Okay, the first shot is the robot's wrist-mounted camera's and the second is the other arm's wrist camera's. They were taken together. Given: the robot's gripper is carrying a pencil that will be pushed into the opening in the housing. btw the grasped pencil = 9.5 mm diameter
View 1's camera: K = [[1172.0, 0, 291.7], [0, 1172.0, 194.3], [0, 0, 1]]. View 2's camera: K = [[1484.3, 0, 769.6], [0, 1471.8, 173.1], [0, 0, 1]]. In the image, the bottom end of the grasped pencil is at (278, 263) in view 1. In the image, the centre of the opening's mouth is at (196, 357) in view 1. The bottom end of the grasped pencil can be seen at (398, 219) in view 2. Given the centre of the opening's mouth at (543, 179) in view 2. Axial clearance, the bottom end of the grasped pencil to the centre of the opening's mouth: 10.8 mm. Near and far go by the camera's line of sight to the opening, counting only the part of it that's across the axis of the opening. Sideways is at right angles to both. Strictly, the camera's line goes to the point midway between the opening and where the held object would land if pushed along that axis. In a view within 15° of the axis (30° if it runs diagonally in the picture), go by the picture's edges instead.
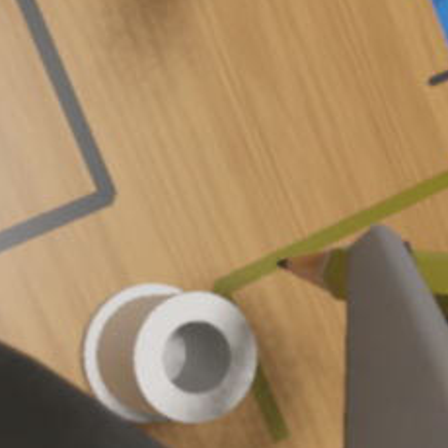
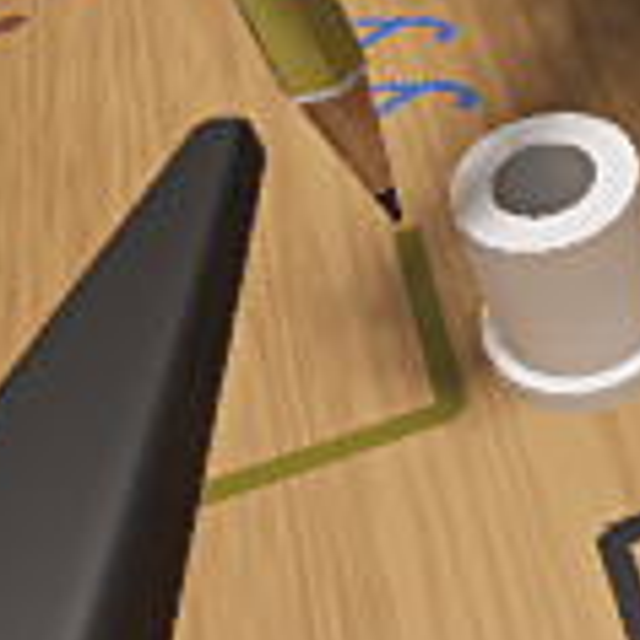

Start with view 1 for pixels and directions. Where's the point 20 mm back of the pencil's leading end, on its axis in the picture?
(345, 271)
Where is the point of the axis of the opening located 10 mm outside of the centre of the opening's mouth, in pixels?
(217, 359)
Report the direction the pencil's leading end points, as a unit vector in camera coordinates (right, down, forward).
[-0.54, -0.02, 0.84]
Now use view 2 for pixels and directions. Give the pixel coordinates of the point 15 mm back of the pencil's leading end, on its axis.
(342, 110)
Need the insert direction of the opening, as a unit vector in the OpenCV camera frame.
[0.09, 0.69, 0.72]
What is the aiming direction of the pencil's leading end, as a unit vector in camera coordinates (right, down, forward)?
[0.21, 0.75, 0.62]
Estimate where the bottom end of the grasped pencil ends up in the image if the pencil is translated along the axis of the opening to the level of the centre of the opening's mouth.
(424, 283)
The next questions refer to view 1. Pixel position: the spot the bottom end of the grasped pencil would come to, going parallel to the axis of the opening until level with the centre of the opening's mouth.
(253, 265)
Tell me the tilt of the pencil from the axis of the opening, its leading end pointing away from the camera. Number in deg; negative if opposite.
-8
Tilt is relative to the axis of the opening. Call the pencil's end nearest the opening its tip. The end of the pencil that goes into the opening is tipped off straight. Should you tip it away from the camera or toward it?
away
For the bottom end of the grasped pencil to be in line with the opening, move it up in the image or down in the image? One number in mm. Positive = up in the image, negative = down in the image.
-16.0
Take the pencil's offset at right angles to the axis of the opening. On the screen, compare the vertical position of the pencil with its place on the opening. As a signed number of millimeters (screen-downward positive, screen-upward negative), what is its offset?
-16.0 mm
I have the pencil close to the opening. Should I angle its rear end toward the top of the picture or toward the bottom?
Top
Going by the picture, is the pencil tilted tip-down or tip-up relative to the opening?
tip-up
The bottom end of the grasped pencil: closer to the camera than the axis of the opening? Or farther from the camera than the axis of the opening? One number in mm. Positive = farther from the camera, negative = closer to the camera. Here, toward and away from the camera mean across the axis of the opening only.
10.8
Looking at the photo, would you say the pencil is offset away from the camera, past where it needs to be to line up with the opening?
Yes
